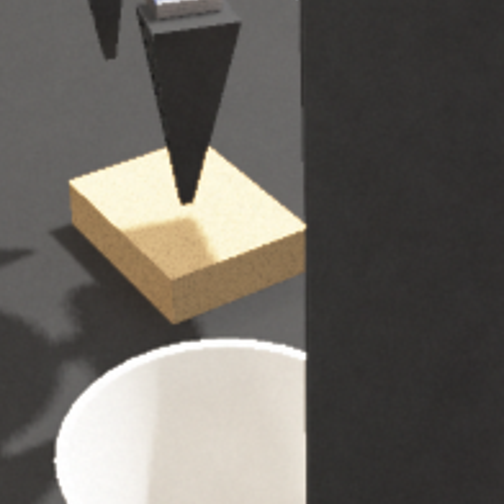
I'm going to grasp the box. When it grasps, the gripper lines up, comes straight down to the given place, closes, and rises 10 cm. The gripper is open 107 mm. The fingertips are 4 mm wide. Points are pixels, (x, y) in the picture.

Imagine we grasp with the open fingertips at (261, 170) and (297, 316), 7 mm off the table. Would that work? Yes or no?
No
